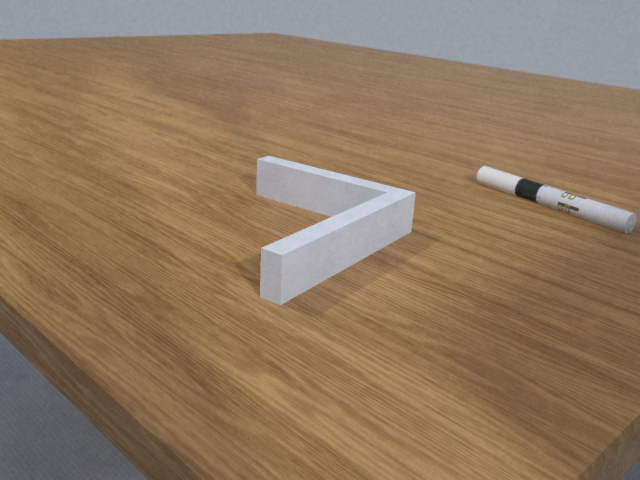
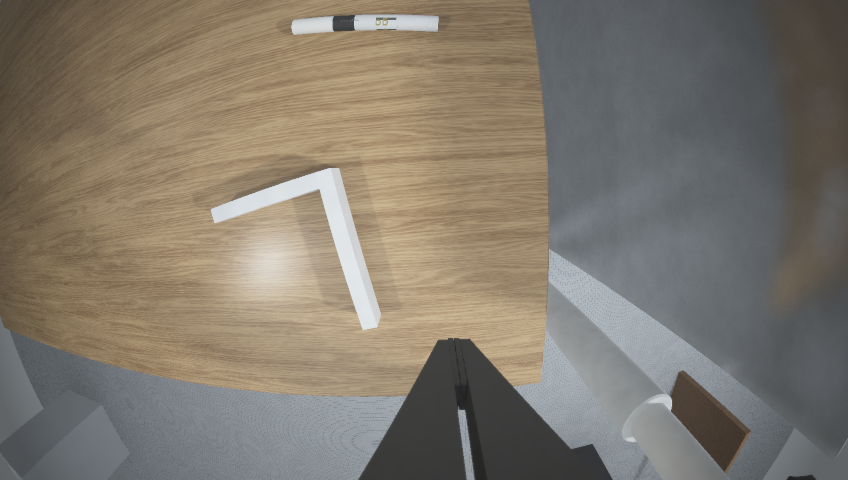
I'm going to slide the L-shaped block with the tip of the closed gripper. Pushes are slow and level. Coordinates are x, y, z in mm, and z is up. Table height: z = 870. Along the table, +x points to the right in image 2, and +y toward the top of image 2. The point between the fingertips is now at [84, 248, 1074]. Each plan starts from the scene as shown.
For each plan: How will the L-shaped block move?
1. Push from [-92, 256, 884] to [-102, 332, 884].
It slides, and turns clockwise by about 30° (seen from above).
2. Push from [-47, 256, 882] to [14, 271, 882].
It slides along with almost no turn.
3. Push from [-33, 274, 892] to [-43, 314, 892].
It slides along with almost no turn.
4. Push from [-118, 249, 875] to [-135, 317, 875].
It slides, and turns clockwise by about 25° (seen from above).
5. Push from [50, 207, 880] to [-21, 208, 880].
It slides, and turns clockwise by about 25° (seen from above).
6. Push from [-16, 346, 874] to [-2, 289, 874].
It slides, and turns clockwise by about 15° (seen from above).
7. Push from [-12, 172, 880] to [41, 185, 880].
It slides, and turns counterclockwise by about 15° (seen from above).
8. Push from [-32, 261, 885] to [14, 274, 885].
It slides along with almost no turn.
